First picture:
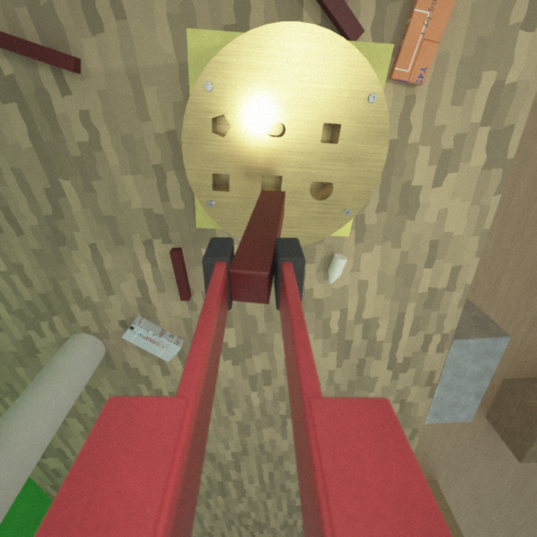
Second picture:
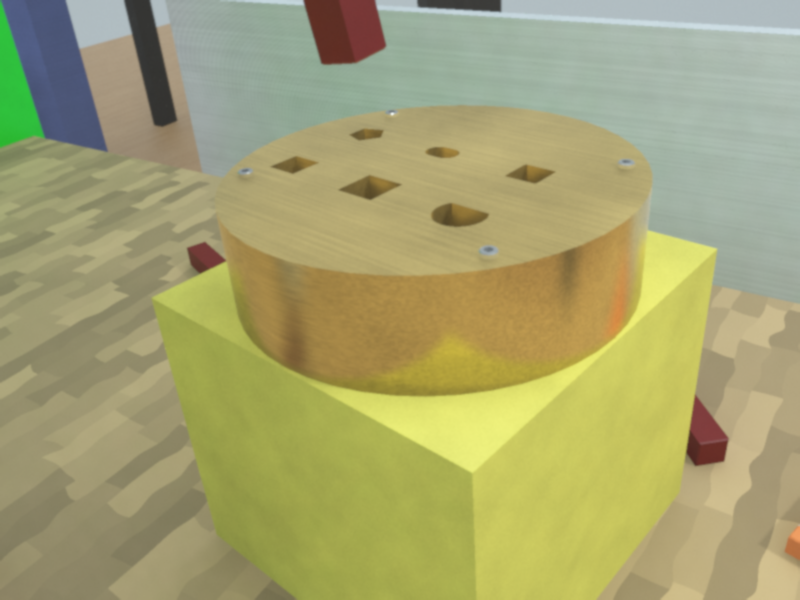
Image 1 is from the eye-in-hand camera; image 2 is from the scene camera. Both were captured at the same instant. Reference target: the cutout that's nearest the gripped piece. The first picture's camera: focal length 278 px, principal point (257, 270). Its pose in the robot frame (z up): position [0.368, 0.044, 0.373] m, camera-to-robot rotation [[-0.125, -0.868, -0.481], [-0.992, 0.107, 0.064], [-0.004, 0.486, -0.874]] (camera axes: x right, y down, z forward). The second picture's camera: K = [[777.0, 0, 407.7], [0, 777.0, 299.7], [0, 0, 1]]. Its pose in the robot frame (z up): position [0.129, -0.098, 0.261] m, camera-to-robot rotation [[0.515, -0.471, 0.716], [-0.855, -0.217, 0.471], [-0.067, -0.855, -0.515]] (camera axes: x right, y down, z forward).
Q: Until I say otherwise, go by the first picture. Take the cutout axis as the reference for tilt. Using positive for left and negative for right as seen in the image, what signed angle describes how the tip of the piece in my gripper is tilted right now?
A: -8°
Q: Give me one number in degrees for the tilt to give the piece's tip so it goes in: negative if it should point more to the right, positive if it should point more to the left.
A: +8°
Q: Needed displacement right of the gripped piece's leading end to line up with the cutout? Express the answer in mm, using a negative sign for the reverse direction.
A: +0.5
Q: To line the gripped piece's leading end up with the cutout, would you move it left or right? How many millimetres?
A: Right, 0.5 mm
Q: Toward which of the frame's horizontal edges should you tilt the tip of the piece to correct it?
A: Toward the bottom edge
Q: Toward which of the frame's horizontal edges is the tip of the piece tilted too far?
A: Toward the top edge
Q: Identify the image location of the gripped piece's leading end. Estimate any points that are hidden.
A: (273, 201)
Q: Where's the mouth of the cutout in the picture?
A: (271, 185)
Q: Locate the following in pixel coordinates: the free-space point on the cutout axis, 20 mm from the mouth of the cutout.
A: (272, 192)
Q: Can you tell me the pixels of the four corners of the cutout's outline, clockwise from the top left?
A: (261, 174), (282, 175), (280, 196), (260, 195)
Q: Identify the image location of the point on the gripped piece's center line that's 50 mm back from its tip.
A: (262, 240)
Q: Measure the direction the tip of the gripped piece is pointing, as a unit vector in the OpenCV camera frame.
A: [0.14, -0.56, 0.82]
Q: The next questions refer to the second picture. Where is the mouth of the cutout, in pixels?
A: (369, 187)
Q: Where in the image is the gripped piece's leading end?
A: (354, 57)
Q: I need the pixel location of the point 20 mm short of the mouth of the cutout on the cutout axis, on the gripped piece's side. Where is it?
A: (364, 127)
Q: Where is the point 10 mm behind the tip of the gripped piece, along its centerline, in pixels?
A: (345, 23)
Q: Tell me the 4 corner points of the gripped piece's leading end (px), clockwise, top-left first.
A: (324, 65), (352, 50), (384, 48), (355, 63)
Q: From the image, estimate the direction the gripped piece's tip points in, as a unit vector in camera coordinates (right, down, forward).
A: [0.23, 0.84, 0.49]
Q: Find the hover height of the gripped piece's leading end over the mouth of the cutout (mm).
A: 42.0 mm
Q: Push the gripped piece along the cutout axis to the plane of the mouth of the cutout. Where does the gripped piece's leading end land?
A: (367, 187)
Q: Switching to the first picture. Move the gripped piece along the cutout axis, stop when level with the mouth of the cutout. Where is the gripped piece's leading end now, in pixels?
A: (270, 186)
